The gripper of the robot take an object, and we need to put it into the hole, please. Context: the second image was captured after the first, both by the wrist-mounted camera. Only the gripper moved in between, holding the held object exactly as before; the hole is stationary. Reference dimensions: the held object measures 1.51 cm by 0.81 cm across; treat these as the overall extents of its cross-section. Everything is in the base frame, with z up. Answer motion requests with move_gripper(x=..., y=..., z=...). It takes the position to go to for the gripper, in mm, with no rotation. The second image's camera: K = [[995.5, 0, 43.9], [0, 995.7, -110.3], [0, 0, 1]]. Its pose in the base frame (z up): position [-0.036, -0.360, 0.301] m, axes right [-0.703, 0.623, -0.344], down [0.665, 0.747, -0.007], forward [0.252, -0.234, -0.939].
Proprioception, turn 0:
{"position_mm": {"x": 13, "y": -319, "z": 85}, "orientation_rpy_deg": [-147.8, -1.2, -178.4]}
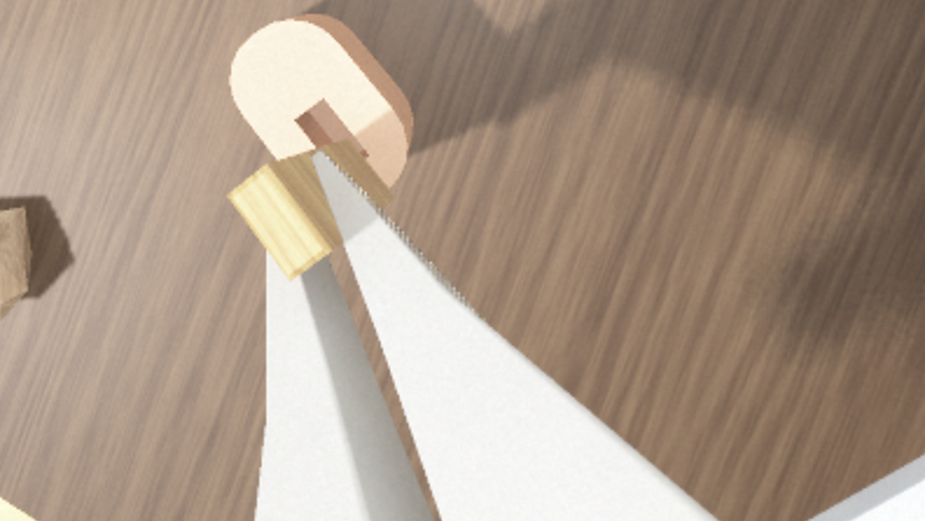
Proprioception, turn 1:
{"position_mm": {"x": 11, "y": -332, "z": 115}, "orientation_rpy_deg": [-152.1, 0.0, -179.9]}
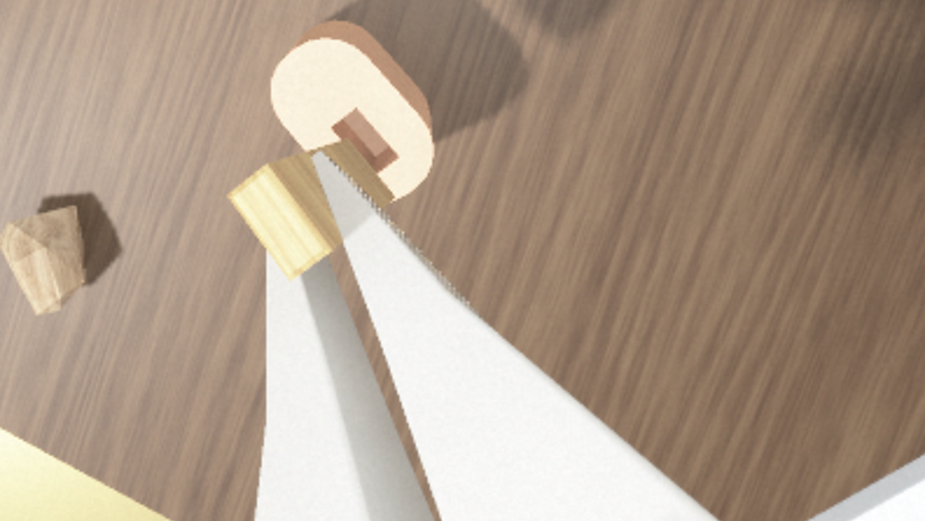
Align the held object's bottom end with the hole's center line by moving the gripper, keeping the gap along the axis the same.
move_gripper(x=11, y=-332, z=115)

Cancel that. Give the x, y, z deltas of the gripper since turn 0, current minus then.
{"x": -2, "y": -13, "z": 30}

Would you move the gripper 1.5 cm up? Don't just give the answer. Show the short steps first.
Now at {"x": 11, "y": -332, "z": 115}
Move by {"x": 0, "y": 0, "z": 15}
x: 11 + 0 = 11
y: -332 + 0 = -332
z: 115 + 15 = 130
Final answer: move_gripper(x=11, y=-332, z=130)
